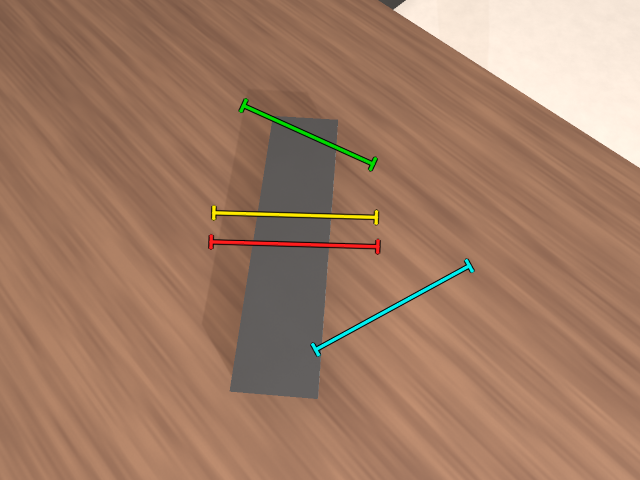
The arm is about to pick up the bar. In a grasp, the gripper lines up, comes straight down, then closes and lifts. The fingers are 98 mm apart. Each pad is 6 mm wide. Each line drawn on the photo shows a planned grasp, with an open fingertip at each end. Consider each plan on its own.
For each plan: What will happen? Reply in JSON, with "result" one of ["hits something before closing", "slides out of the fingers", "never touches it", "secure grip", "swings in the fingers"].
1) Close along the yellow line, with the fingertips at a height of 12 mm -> {"result": "secure grip"}
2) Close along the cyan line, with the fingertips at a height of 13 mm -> {"result": "hits something before closing"}
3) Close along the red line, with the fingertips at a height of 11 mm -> {"result": "secure grip"}
